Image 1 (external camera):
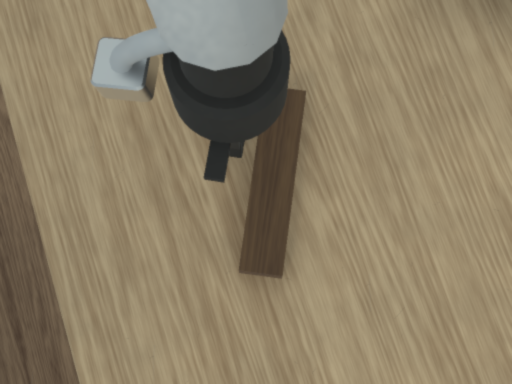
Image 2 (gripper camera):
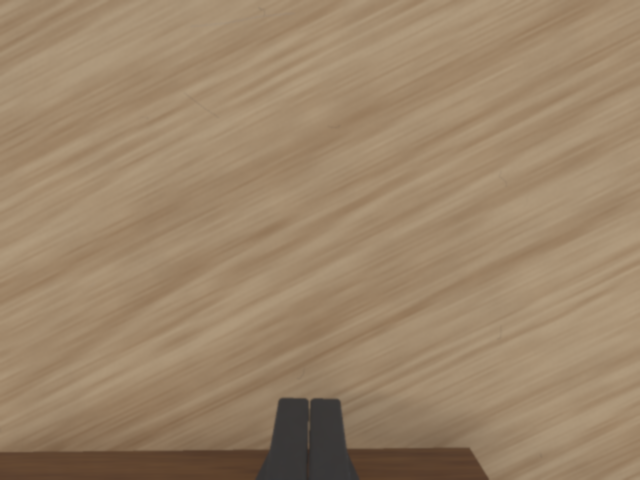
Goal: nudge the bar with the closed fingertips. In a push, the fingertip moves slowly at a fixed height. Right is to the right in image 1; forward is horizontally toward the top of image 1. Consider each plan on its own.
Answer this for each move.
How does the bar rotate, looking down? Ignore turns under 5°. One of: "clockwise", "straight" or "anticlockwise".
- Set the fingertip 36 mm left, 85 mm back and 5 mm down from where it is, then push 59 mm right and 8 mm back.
anticlockwise
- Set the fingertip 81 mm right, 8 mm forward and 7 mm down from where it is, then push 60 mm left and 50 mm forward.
anticlockwise
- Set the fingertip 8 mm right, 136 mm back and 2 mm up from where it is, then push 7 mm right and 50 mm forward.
straight
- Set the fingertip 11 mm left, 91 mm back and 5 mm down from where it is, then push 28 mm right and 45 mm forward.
anticlockwise
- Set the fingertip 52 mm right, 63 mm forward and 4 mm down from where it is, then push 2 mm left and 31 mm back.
straight
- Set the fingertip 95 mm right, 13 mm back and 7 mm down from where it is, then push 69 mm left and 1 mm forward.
anticlockwise
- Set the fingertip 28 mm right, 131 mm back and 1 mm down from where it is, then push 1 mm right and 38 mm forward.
straight
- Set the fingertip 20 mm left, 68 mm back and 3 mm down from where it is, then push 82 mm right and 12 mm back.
anticlockwise
